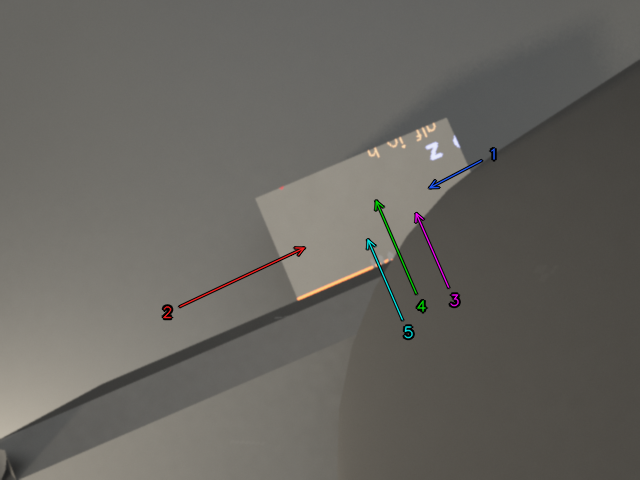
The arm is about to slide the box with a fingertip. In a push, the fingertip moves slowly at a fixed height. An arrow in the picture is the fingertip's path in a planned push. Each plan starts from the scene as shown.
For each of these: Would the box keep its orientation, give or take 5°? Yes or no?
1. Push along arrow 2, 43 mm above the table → Yes
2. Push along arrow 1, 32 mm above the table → Yes
